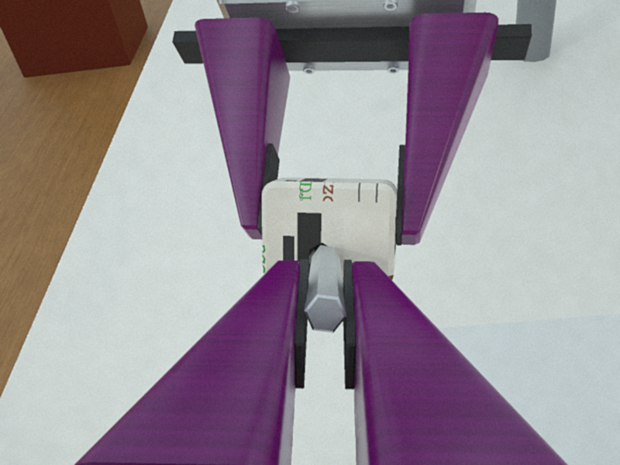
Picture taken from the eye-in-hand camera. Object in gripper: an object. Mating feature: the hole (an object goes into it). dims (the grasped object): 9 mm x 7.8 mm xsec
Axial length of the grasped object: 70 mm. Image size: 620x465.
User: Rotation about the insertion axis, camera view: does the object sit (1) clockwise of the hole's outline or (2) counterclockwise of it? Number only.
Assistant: 2
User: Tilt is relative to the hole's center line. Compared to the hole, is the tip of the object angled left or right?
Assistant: Left.
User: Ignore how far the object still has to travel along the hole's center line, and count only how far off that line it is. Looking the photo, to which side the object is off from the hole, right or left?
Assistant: Right
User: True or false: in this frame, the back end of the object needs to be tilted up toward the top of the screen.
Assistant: False
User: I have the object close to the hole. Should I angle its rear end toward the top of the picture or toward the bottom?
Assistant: Bottom
